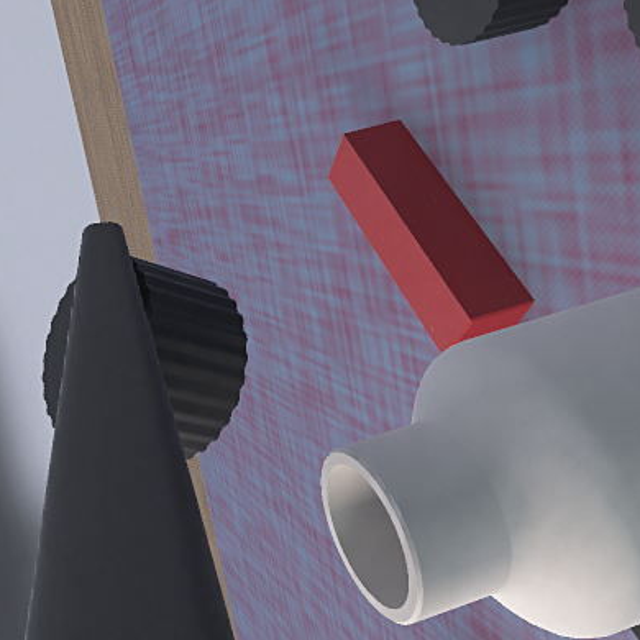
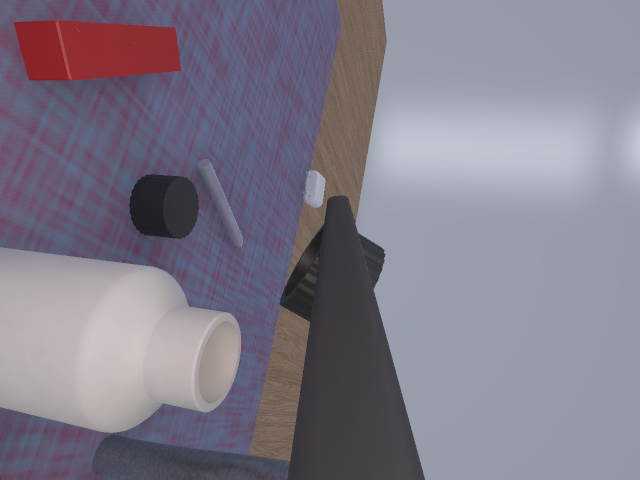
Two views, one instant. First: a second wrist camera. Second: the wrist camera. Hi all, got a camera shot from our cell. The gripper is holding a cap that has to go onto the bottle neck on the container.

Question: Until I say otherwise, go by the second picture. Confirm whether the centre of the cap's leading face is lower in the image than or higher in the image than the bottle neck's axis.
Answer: higher
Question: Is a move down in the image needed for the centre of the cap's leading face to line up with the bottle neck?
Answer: yes
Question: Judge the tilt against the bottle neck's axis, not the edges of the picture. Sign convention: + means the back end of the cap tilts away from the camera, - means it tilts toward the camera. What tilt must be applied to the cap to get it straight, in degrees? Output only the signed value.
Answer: -28
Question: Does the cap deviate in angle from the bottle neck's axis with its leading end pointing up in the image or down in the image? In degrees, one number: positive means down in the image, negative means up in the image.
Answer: -21
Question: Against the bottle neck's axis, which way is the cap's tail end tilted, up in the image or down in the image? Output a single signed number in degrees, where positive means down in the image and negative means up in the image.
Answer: 21
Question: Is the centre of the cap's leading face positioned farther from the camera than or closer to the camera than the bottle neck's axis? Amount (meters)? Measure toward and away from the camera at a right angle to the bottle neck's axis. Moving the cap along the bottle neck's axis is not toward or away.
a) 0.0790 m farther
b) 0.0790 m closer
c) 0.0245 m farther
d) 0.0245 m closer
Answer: c
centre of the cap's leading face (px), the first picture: (183, 369)
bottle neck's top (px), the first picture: (364, 535)
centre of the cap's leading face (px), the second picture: (305, 260)
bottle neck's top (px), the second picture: (220, 361)
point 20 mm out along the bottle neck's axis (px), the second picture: (296, 375)
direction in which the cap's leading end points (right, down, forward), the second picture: [-0.84, -0.51, -0.16]
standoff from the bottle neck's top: 0.0105 m
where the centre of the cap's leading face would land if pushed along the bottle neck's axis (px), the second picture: (273, 256)
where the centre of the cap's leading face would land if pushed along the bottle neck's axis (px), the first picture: (240, 352)
